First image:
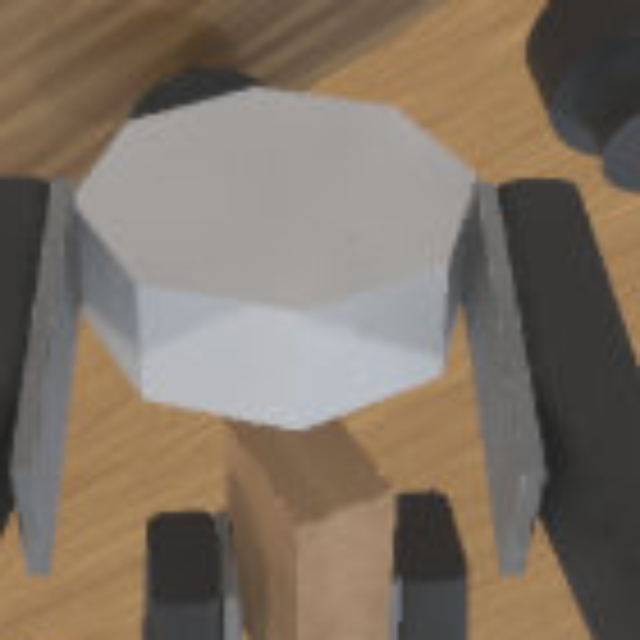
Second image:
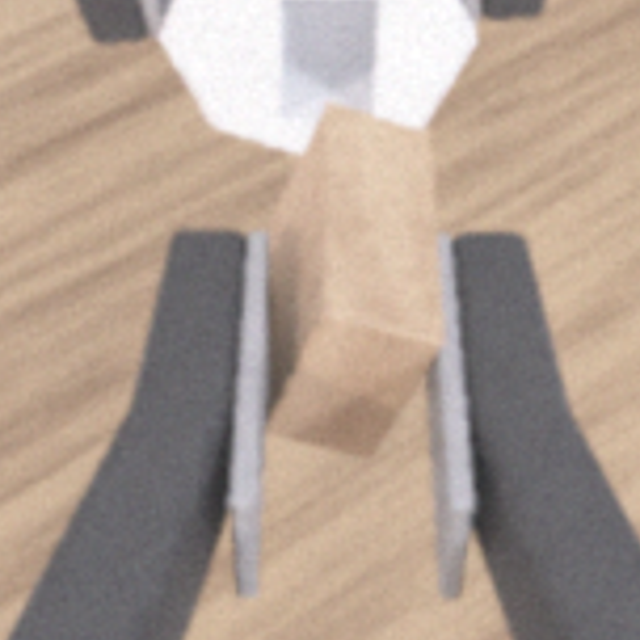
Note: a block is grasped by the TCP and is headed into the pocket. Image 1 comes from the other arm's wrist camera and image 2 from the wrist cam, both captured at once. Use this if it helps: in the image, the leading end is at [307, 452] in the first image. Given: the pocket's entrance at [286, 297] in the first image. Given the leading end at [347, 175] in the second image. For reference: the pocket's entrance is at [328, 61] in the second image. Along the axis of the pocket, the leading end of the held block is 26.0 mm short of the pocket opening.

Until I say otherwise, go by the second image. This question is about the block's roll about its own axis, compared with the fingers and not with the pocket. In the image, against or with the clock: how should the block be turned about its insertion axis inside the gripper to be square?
against the clock
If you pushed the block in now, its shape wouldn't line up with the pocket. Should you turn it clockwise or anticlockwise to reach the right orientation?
Turn it anticlockwise.
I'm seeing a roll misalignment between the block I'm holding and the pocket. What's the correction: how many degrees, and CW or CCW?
20° CCW
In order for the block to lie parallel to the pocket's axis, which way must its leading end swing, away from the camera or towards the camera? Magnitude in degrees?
0°
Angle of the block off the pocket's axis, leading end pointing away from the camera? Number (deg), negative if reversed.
0
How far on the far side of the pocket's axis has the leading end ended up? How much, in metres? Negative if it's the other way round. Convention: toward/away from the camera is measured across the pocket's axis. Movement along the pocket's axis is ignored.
0.0001
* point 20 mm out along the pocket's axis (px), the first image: [286, 420]
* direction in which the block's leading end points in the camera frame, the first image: [0.00, -0.84, -0.55]
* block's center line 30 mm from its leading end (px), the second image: [349, 340]
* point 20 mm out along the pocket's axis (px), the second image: [327, 146]
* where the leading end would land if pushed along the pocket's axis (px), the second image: [346, 61]
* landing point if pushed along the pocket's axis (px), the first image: [309, 295]
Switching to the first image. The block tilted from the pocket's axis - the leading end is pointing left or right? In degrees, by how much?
0°
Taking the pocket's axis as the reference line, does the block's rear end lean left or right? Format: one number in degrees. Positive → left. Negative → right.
0
